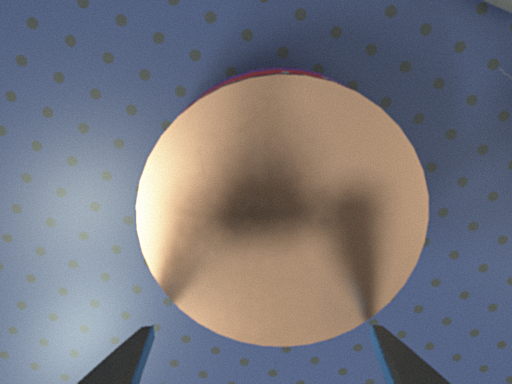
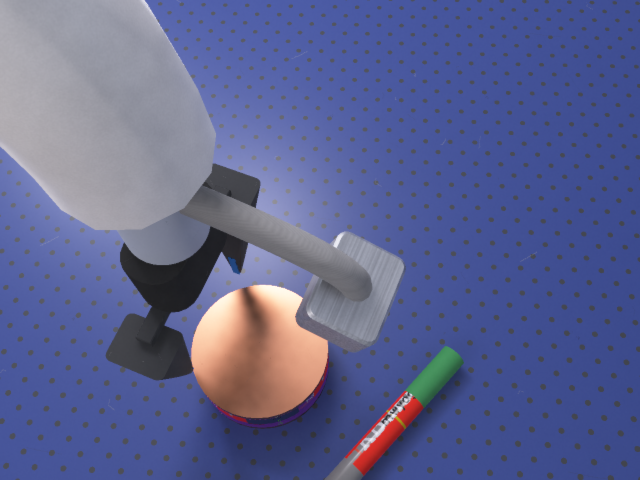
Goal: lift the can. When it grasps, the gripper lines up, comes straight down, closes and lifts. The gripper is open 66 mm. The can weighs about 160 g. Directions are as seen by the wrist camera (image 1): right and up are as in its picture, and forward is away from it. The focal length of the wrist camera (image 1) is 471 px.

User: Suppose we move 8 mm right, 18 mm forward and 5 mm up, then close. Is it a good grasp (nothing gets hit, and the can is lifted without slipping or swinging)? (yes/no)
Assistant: no
